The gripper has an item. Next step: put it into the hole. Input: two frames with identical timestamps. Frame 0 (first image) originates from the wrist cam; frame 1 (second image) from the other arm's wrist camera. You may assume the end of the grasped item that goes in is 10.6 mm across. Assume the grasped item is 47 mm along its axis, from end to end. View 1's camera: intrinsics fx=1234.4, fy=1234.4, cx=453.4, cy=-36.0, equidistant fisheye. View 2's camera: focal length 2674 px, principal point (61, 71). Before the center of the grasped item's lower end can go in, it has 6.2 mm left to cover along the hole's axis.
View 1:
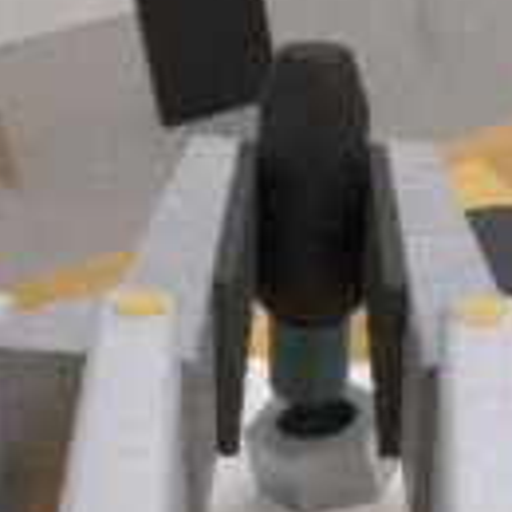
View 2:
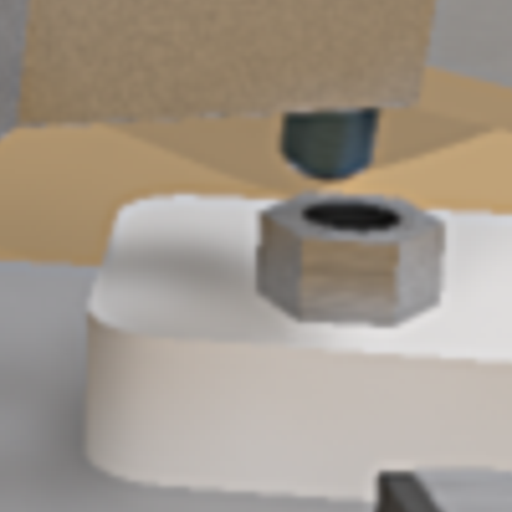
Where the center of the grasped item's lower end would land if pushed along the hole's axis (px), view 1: (317, 432)
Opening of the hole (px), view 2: (352, 216)
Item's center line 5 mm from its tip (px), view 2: (329, 125)

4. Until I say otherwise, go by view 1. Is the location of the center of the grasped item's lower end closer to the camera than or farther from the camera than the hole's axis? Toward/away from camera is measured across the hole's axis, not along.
Closer

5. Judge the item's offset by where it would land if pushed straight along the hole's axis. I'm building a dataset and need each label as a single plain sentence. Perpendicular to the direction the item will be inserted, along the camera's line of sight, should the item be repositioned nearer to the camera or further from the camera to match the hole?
It should be repositioned further from the camera.
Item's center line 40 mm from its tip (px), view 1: (313, 102)
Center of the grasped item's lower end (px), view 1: (308, 393)
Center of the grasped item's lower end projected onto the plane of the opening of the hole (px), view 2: (320, 219)

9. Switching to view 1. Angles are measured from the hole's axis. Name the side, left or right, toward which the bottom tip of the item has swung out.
left

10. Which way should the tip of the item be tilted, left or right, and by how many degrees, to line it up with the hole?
Right, 11 degrees
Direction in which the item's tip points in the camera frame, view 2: [-0.10, 0.90, 0.42]
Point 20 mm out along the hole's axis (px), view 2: (362, 43)
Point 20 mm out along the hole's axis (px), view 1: (288, 289)
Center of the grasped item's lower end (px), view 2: (323, 166)
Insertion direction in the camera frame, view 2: [-0.03, 0.97, 0.25]
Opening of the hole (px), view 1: (317, 417)
